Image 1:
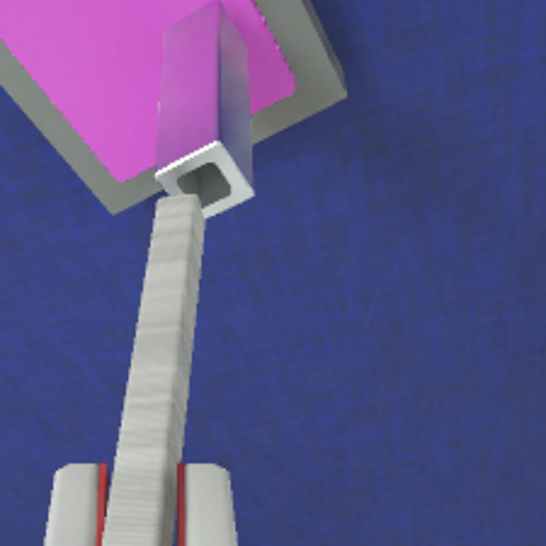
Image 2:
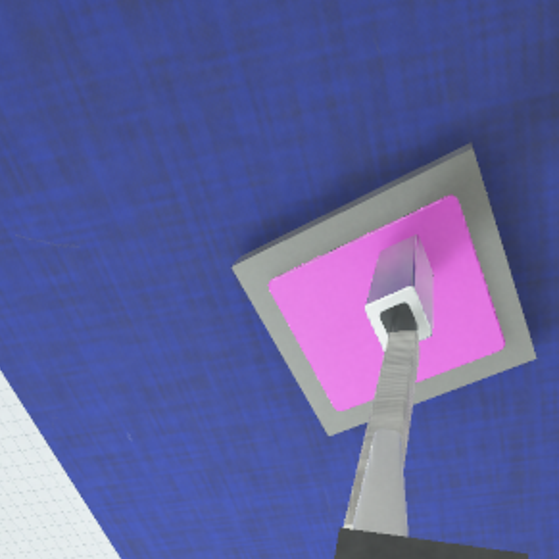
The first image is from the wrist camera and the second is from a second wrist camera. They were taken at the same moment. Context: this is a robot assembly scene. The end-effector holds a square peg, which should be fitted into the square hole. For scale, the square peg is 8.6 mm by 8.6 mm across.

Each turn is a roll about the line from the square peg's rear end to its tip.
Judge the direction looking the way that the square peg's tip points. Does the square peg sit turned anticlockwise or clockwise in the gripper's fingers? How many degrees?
14° anticlockwise

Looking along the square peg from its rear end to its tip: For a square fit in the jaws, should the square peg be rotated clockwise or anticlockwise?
Clockwise

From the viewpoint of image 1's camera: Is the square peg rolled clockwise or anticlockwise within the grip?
Anticlockwise
